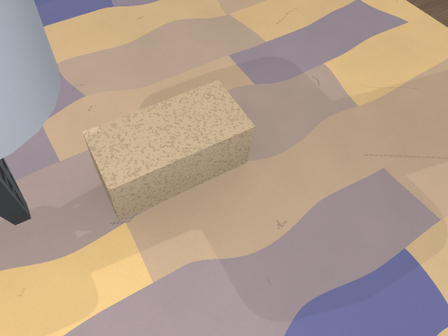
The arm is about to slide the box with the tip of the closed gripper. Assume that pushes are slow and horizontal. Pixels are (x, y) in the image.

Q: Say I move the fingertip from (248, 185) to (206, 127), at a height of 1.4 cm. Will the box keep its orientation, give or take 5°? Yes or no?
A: No
